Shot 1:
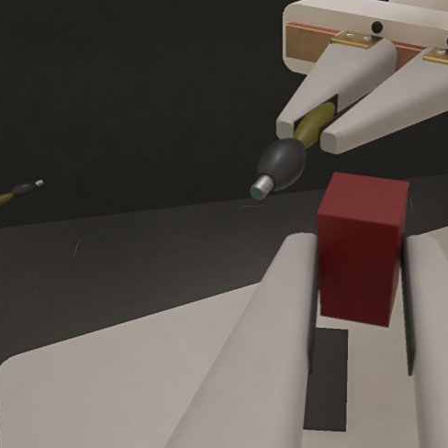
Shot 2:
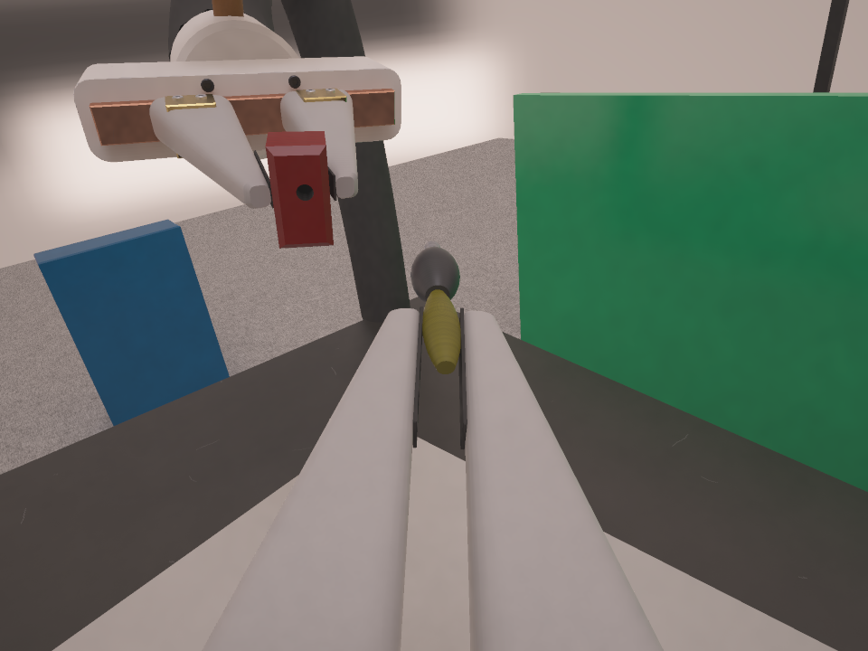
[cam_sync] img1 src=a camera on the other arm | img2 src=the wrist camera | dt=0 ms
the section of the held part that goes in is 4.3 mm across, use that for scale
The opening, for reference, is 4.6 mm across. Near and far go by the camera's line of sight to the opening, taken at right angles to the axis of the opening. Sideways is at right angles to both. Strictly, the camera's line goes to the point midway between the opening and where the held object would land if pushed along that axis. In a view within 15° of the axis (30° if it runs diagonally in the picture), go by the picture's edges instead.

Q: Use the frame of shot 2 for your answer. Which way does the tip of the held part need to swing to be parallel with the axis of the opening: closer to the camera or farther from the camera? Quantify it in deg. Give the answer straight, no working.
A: Closer, 1°
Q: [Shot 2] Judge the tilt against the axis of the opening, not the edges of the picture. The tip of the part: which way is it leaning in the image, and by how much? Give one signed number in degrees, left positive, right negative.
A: -8°
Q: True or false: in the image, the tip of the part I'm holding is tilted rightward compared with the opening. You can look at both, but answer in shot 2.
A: True
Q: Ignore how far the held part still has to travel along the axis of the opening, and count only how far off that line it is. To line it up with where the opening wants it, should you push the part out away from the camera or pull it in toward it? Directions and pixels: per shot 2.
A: Pull in
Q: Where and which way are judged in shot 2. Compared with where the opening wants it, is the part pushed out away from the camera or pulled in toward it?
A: Pushed out
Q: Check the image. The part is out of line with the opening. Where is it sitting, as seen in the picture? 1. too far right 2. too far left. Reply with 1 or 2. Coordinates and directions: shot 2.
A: 1
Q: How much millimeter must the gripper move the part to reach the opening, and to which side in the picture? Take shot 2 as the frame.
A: 29.3 mm to the left
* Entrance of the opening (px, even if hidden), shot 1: [365, 216]
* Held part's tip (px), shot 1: [256, 193]
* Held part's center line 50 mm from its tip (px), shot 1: [328, 108]
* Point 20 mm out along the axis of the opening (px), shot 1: [381, 167]
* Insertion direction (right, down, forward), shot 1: [-0.22, 0.67, -0.71]
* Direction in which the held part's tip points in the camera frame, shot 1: [-0.36, 0.64, -0.68]
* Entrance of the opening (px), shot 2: [304, 192]
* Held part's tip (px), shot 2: [432, 247]
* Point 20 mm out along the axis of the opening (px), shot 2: [305, 222]
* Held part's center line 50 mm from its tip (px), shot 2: [445, 364]
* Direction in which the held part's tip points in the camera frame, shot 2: [-0.05, -0.56, 0.83]
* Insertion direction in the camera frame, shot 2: [-0.19, -0.55, 0.81]
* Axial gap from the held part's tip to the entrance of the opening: 16.2 mm
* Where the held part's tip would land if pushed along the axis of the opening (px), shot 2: [421, 223]
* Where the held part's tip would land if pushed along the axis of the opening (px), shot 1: [234, 232]
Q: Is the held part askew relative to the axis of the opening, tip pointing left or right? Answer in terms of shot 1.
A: Left
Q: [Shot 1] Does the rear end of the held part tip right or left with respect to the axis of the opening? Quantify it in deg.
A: Right, 8°
